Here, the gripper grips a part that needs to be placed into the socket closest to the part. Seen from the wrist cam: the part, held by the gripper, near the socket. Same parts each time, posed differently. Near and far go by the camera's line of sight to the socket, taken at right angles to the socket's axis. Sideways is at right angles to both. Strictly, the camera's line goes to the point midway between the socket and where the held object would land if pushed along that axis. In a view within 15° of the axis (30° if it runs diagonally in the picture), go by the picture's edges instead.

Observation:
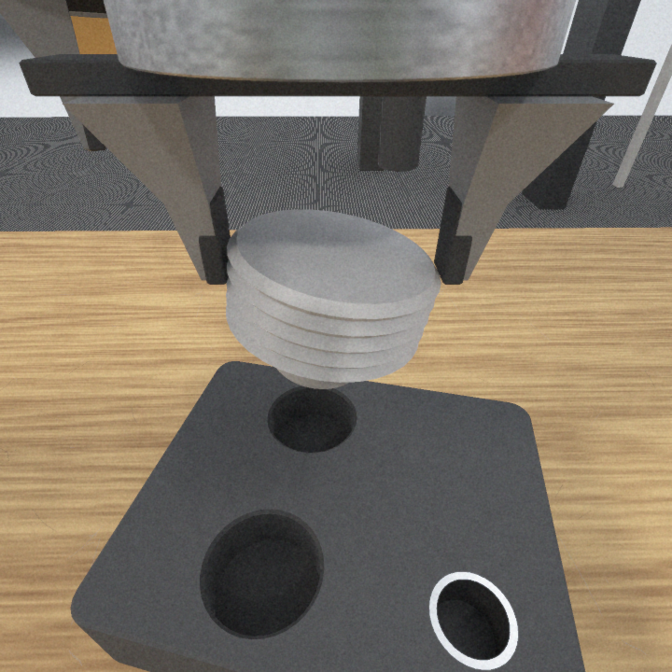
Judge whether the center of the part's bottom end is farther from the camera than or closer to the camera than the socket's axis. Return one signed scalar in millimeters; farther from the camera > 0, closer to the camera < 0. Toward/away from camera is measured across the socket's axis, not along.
-1

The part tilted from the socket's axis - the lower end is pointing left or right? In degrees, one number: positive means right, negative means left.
-9

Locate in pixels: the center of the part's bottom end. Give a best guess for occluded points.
[316, 357]

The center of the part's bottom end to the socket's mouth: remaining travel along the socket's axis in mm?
29 mm

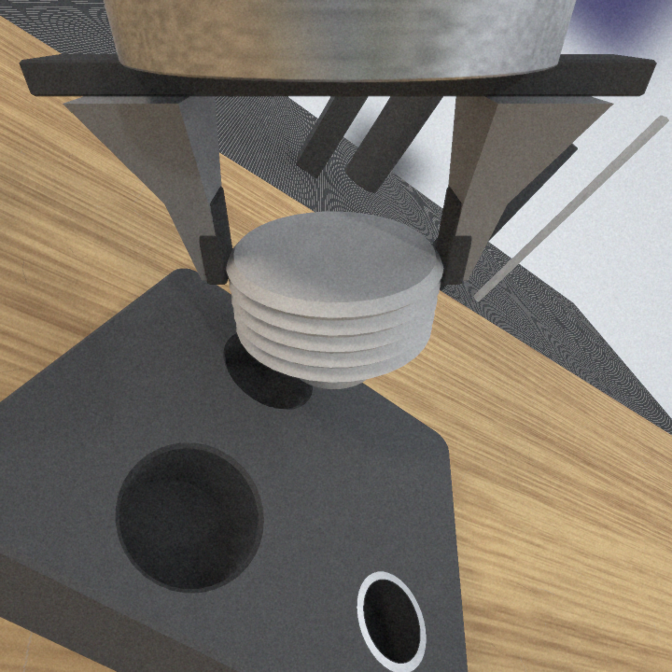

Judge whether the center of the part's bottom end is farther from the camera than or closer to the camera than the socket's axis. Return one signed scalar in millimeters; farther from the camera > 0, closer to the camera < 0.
+6

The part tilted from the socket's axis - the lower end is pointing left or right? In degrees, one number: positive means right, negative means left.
+31

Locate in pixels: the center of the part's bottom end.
[333, 358]

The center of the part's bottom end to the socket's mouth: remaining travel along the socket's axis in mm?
15 mm

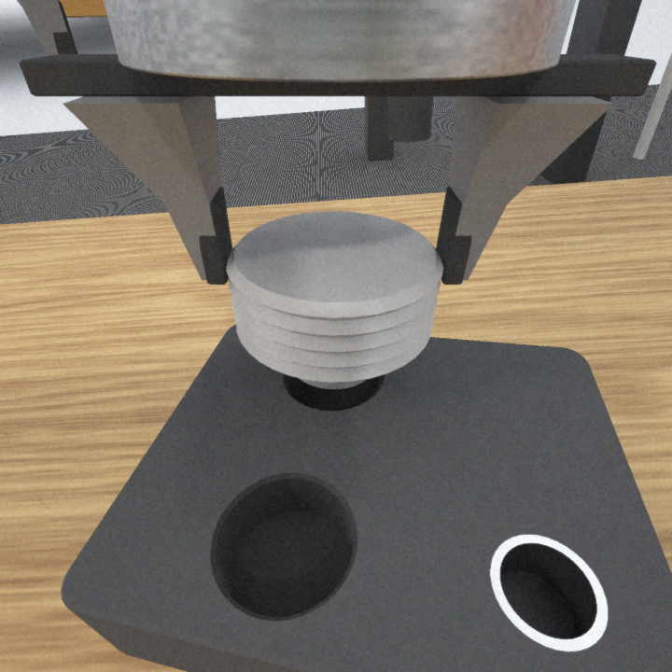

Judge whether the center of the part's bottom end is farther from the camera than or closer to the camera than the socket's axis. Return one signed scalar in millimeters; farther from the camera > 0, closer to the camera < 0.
+3

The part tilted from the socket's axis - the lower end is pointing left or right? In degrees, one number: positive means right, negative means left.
-4

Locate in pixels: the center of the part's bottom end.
[333, 358]

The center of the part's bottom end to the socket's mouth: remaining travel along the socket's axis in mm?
4 mm

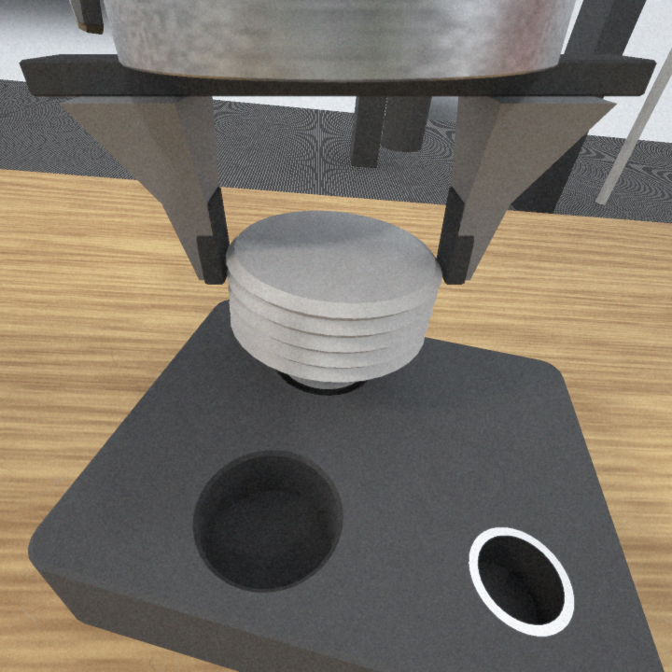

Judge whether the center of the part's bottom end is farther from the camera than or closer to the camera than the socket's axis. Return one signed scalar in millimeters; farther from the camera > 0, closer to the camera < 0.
0

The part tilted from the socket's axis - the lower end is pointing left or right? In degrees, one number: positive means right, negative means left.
0

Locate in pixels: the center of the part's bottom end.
[324, 357]

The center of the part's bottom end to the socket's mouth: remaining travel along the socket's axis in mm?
0 mm

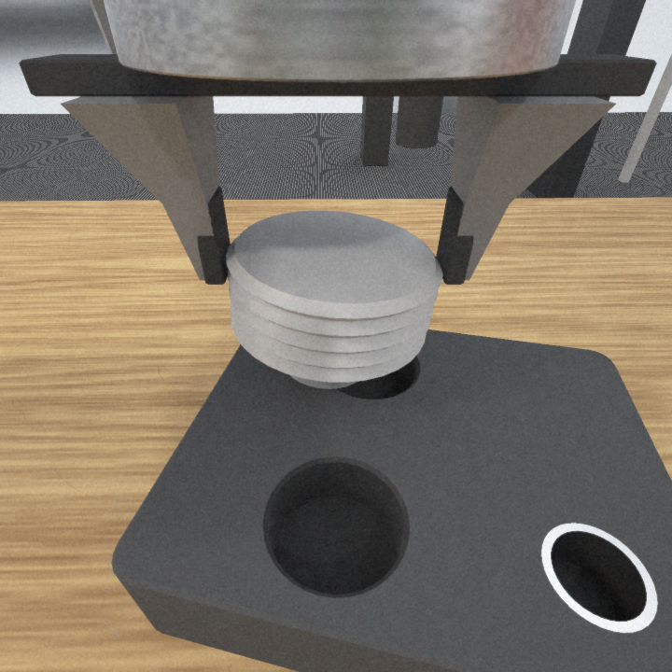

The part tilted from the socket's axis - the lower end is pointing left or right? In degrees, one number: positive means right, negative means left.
-4

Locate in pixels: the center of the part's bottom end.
[325, 357]

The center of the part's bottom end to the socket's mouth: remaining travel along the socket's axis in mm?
2 mm

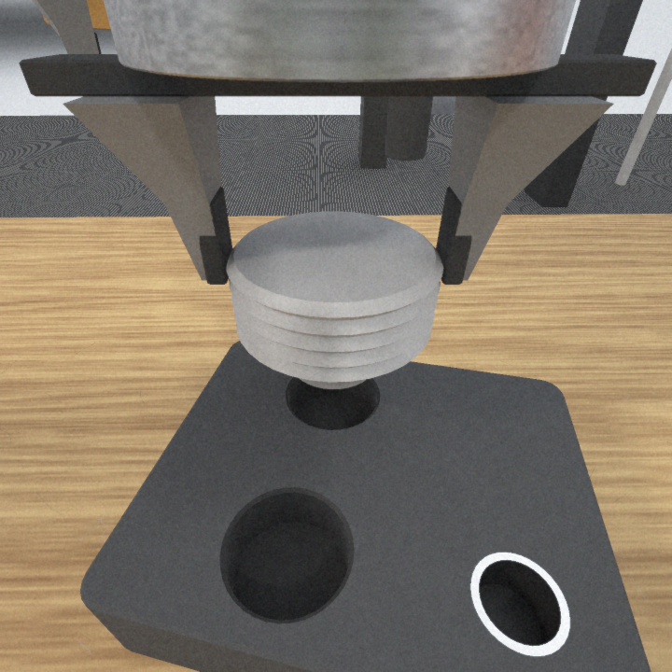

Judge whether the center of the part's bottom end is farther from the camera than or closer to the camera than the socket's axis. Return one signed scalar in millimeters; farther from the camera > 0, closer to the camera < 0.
0

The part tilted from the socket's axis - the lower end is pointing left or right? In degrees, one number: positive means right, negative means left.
0

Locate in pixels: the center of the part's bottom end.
[333, 358]

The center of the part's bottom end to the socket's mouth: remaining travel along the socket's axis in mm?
16 mm

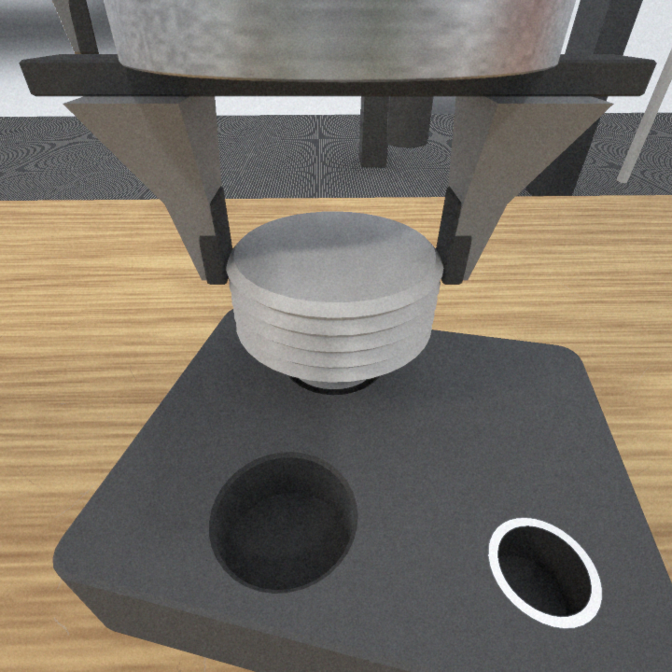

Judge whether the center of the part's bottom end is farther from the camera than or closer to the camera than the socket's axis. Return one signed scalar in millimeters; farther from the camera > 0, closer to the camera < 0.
0

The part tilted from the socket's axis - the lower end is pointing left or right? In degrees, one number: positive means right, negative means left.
0

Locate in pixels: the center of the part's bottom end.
[333, 358]

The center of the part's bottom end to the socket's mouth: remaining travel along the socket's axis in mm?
0 mm

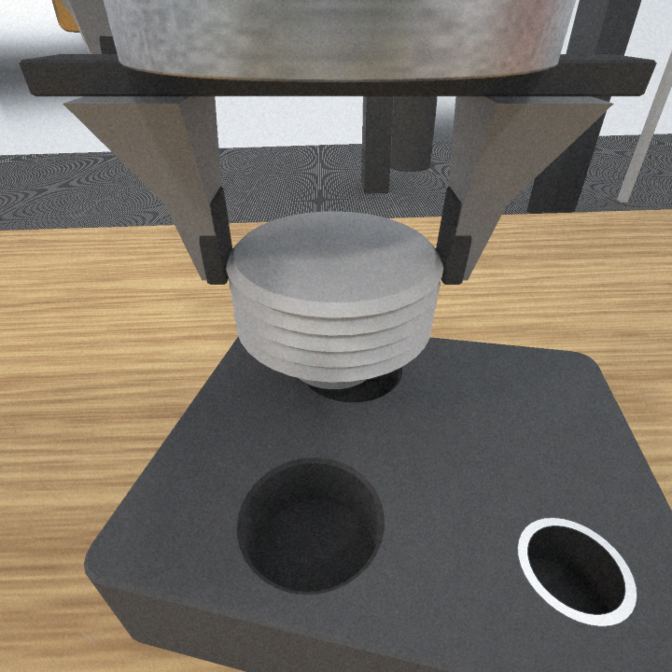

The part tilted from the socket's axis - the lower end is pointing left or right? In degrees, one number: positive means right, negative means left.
-2

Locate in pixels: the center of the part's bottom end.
[333, 358]

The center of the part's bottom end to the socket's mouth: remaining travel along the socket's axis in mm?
4 mm
